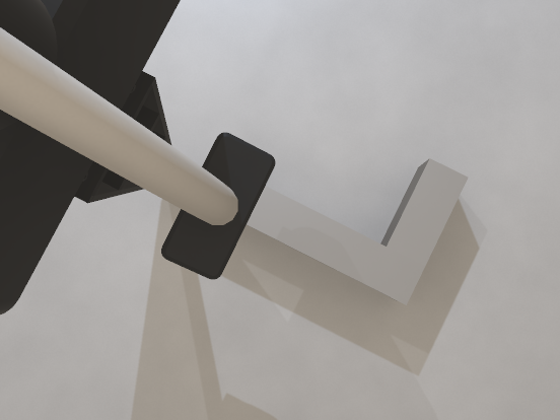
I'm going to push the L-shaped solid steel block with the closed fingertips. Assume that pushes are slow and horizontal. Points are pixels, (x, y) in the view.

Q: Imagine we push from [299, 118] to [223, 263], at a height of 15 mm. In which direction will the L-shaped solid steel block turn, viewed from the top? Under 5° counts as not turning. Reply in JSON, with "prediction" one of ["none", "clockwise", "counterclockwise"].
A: {"prediction": "counterclockwise"}
